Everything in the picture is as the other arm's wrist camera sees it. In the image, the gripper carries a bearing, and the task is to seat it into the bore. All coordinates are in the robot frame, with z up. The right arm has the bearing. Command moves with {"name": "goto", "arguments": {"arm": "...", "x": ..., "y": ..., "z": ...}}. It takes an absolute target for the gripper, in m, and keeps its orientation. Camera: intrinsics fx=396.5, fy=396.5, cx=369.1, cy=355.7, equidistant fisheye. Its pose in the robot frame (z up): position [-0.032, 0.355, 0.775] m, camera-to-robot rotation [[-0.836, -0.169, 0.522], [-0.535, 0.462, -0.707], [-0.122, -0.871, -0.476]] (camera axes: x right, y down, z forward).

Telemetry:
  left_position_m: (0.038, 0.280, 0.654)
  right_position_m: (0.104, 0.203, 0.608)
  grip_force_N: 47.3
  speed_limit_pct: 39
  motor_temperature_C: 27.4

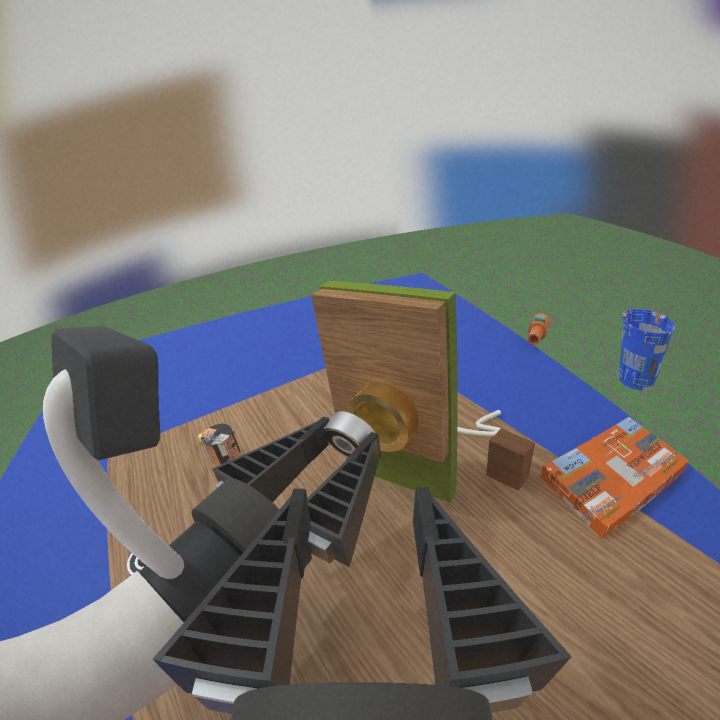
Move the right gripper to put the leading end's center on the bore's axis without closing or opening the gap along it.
{"name": "goto", "arguments": {"arm": "right", "x": 0.093, "y": 0.203, "z": 0.609}}
